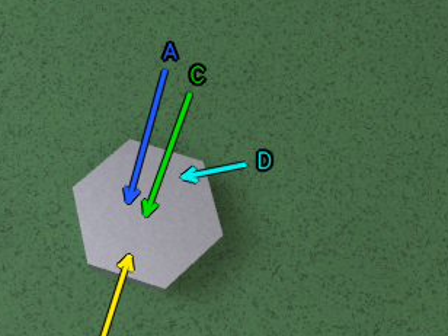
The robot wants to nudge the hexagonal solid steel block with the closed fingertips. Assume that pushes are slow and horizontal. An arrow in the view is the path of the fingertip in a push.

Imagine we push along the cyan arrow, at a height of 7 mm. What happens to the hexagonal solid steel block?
It slides, and turns counterclockwise by about 10° (seen from above).

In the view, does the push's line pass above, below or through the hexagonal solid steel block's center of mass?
Above it

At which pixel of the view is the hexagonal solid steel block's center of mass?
[145, 215]

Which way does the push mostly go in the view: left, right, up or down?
left

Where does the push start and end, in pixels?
From [244, 164] to [183, 176]
